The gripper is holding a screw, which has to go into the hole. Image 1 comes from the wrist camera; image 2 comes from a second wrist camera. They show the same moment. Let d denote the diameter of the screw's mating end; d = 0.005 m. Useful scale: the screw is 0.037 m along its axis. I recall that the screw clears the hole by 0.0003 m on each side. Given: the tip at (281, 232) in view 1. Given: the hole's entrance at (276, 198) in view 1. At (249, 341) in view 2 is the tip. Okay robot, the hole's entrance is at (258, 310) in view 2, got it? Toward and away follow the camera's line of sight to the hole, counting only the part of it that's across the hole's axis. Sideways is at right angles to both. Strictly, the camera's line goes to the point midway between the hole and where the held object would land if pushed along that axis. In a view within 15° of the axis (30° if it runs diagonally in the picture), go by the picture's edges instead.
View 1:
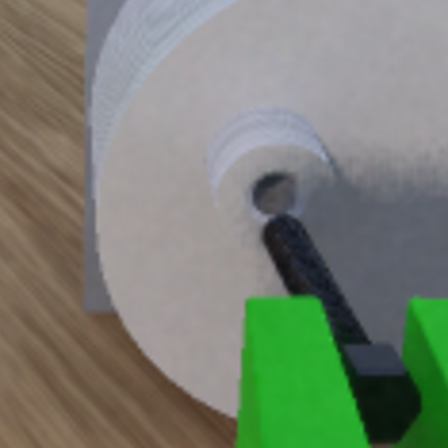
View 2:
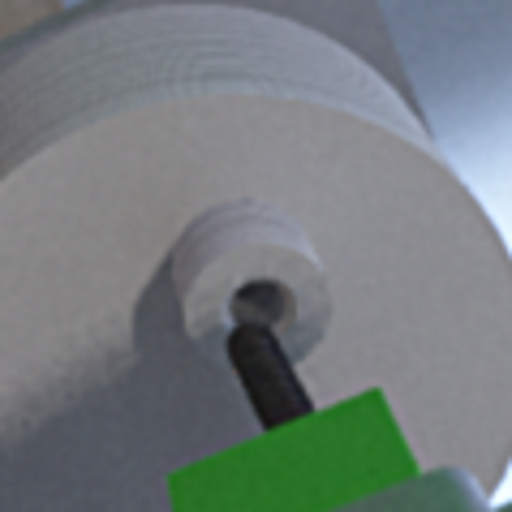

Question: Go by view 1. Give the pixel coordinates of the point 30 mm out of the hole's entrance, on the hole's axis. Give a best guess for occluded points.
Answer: (323, 341)

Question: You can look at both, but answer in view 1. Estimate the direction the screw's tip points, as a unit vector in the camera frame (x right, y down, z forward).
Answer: [-0.08, -0.30, 0.95]

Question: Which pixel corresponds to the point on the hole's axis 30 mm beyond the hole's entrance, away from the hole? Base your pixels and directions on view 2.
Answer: (322, 479)

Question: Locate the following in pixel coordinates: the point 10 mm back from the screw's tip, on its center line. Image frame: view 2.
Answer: (277, 397)

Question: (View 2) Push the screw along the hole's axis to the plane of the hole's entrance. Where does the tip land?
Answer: (241, 318)

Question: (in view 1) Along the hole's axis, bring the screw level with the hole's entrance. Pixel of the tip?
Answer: (275, 213)

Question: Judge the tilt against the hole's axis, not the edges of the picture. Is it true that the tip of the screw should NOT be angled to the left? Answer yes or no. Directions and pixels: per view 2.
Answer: yes

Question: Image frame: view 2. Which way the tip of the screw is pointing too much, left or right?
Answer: It points too much to the left.

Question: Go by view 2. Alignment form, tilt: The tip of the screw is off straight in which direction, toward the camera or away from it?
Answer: The tip is off straight by 4° toward the camera.

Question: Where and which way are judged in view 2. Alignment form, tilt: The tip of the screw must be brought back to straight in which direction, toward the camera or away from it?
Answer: The tip must be brought back 4° away from the camera.

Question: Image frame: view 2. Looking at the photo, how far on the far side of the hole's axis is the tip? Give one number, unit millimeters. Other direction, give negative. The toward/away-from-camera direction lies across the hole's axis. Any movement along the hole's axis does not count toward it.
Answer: 0
